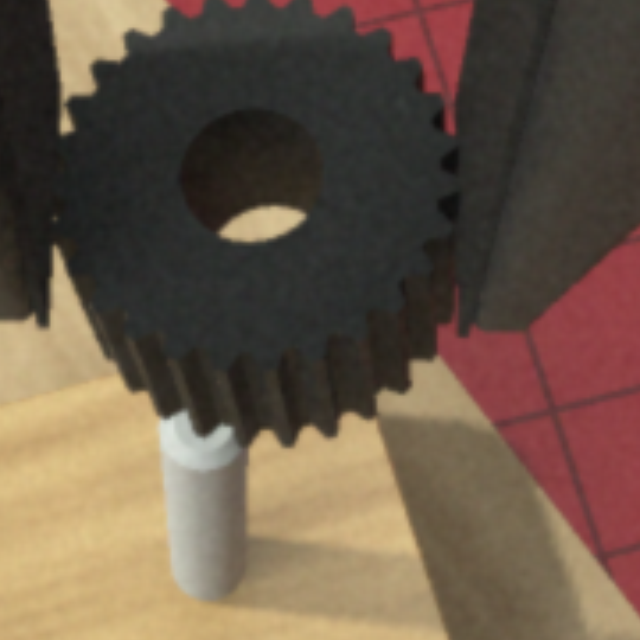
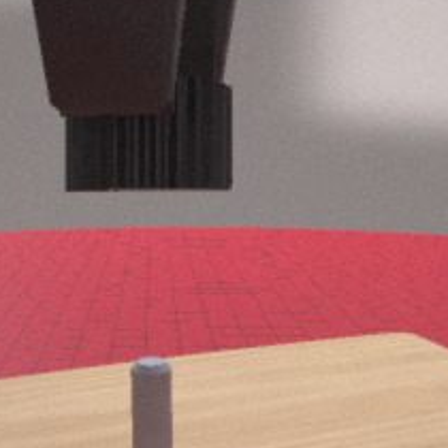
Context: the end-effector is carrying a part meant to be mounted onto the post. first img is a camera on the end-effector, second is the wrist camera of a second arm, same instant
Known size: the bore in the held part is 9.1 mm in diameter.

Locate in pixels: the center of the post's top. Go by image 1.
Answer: (203, 422)

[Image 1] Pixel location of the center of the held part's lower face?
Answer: (271, 267)

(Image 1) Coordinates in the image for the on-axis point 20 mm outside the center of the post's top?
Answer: (200, 335)

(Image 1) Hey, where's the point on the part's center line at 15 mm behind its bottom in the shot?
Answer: (253, 182)

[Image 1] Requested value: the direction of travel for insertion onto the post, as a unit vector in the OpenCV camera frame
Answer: [-0.03, 0.37, 0.93]

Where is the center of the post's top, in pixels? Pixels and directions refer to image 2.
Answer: (151, 361)

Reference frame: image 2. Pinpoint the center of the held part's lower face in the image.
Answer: (148, 189)

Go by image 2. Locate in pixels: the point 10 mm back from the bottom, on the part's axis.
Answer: (148, 127)

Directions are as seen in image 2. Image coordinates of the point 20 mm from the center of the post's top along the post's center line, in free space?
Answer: (150, 248)

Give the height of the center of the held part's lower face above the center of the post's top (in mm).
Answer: 30.2 mm

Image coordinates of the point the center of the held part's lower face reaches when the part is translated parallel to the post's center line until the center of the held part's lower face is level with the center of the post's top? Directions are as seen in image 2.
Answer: (149, 370)

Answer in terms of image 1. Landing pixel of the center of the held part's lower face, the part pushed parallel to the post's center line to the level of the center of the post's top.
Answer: (266, 409)

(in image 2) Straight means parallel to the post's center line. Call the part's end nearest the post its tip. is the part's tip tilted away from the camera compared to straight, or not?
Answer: no

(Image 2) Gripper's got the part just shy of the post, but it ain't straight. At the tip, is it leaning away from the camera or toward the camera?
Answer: Toward

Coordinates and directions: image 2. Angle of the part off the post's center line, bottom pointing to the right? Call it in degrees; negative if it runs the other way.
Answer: 0

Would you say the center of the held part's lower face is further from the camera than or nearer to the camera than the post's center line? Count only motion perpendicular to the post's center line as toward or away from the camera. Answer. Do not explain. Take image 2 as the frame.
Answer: nearer
